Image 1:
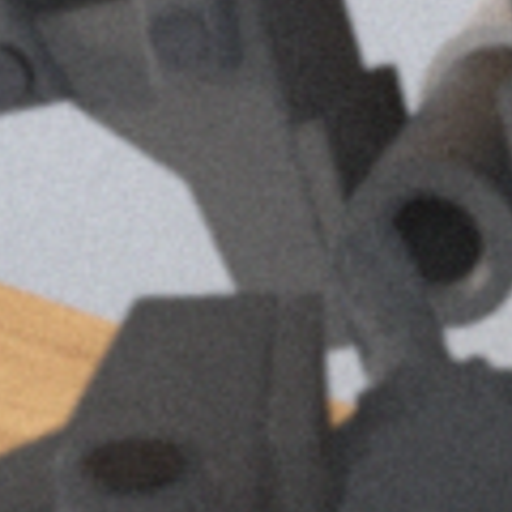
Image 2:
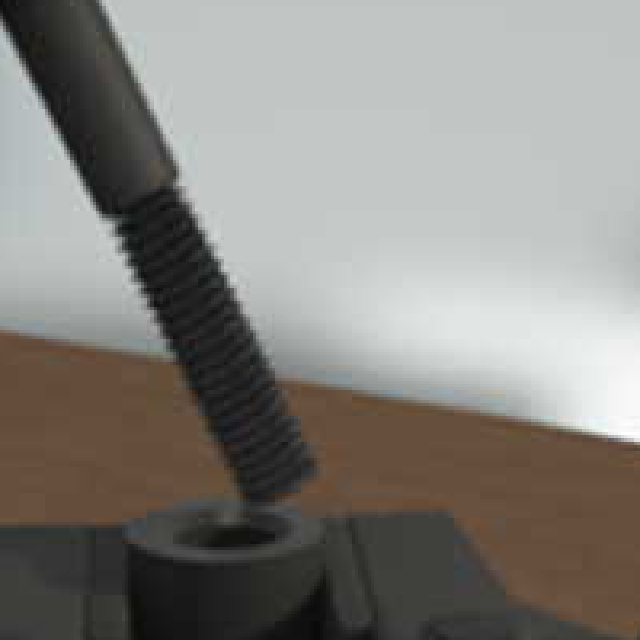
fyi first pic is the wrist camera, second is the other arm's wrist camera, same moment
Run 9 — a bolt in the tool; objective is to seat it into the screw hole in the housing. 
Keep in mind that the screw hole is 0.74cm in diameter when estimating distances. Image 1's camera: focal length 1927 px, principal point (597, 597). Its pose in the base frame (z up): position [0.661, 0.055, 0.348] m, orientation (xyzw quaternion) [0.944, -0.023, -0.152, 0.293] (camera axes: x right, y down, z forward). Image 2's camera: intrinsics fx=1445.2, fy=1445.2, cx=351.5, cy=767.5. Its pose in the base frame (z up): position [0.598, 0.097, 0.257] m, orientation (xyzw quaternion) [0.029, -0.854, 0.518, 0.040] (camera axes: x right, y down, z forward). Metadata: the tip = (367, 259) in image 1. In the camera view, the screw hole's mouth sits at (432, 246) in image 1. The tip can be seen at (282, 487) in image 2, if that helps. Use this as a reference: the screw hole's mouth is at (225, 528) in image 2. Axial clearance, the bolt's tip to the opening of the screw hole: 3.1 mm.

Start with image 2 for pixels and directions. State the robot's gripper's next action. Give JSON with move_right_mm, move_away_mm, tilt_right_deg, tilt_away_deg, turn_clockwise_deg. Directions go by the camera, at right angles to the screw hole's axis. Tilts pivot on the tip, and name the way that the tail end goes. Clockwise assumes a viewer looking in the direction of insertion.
{"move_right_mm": -4.0, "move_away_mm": 0.9, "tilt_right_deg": 25, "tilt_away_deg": -1, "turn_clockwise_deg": 0}
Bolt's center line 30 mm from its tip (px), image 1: (434, 431)
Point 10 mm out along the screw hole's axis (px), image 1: (396, 305)
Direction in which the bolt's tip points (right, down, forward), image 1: [-0.23, -0.49, 0.84]
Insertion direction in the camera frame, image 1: [0.19, -0.56, 0.81]
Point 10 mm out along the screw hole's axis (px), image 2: (220, 383)
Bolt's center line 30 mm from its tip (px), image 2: (64, 39)
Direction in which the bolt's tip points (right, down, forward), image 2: [0.41, 0.80, 0.43]
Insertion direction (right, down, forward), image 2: [-0.01, 0.89, 0.46]
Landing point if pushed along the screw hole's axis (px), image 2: (283, 531)
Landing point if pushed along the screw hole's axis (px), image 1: (379, 241)

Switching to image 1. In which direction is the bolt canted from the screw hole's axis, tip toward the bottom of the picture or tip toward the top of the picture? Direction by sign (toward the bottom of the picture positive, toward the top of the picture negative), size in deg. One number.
4.2

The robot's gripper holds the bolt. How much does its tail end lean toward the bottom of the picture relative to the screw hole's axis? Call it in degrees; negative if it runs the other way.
-4.2
